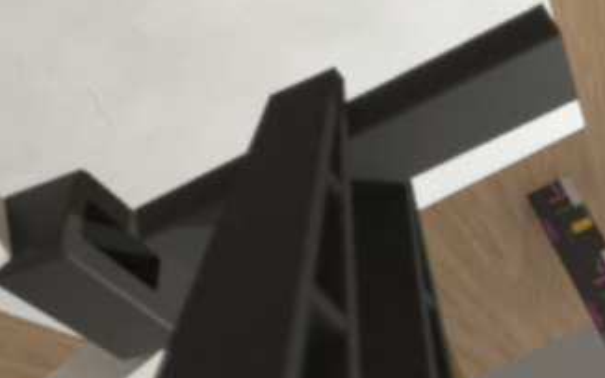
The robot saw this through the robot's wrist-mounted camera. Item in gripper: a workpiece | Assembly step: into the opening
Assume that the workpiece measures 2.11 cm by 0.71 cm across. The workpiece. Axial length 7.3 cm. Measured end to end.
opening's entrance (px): (123, 247)
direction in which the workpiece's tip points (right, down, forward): [-0.88, 0.44, 0.17]

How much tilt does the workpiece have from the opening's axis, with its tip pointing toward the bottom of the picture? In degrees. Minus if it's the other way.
8

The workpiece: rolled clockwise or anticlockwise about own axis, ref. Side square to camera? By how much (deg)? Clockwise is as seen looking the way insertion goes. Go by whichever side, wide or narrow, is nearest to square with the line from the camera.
clockwise, 33°
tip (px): (173, 243)

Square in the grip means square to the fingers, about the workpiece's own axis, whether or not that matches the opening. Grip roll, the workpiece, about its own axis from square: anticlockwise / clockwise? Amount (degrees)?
anticlockwise, 19°
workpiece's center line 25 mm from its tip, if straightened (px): (300, 203)

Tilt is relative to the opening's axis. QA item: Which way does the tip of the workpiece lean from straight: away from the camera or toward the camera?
The tip leans 5° toward the camera.

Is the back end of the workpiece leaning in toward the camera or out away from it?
away
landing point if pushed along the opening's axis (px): (126, 258)

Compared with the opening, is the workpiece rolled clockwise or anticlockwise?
anticlockwise
